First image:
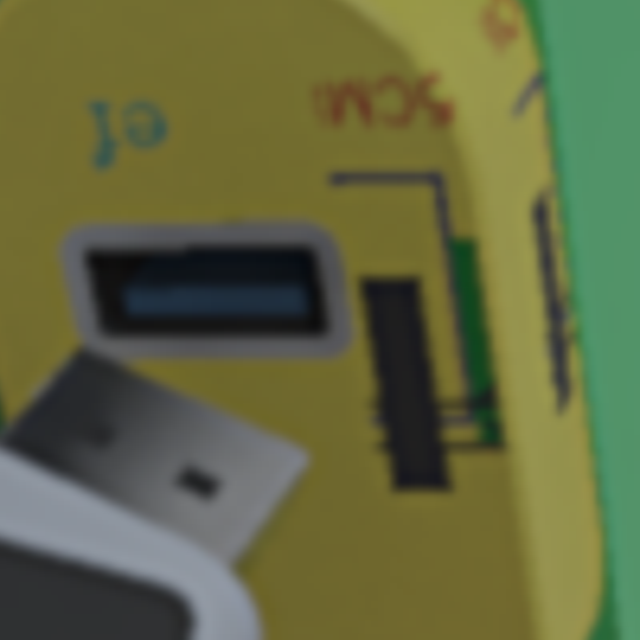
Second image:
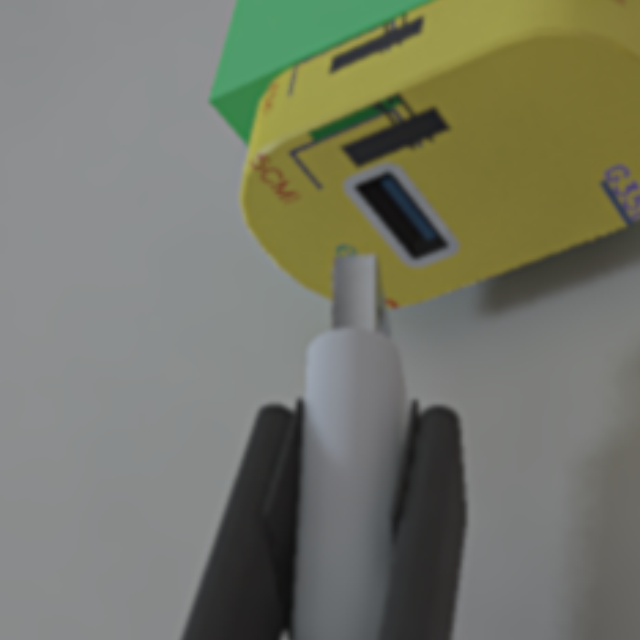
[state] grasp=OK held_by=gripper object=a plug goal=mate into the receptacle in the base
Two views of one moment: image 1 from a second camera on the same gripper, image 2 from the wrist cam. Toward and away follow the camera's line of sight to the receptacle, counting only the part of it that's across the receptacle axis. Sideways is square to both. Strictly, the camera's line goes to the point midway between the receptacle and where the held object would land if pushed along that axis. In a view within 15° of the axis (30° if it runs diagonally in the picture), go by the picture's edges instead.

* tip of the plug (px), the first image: (183, 432)
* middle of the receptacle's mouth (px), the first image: (207, 291)
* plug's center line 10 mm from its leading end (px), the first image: (95, 545)
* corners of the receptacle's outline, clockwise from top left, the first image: (80, 246), (317, 242), (334, 337), (100, 339)
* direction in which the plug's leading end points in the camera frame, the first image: [0.31, -0.59, 0.75]
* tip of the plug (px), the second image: (363, 293)
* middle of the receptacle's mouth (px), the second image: (402, 216)
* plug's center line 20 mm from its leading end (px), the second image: (359, 445)
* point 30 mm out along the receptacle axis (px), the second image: (374, 414)
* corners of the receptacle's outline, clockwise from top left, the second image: (351, 185), (390, 169), (451, 246), (413, 261)
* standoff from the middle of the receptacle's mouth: 16 mm
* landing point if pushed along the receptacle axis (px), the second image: (379, 192)
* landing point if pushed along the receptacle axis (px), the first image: (284, 283)
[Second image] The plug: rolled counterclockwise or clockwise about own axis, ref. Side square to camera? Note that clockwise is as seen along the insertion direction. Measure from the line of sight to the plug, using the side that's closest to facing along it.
counterclockwise
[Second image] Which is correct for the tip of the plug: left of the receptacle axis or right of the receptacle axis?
left
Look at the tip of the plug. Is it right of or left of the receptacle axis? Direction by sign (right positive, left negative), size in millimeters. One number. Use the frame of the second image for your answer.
-3
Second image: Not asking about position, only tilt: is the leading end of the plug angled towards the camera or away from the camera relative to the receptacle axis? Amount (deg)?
2 degrees towards
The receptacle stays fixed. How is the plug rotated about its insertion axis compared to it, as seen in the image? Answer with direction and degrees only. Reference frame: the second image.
clockwise 27 degrees
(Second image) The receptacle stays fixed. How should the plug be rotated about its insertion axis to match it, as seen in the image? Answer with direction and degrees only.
counterclockwise 27 degrees
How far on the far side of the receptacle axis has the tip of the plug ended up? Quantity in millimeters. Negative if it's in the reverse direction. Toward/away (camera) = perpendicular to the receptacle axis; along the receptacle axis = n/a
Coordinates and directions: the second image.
-3
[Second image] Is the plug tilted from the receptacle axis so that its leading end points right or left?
left
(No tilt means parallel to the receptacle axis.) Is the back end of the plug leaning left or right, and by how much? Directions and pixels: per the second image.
Right, 5°
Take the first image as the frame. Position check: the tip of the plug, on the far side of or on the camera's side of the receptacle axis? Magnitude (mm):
3 mm to the camera's side
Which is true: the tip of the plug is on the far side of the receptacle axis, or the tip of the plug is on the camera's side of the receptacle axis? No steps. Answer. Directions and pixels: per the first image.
camera's side
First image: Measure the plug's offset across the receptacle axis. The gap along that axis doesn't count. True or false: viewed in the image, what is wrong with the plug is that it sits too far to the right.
True
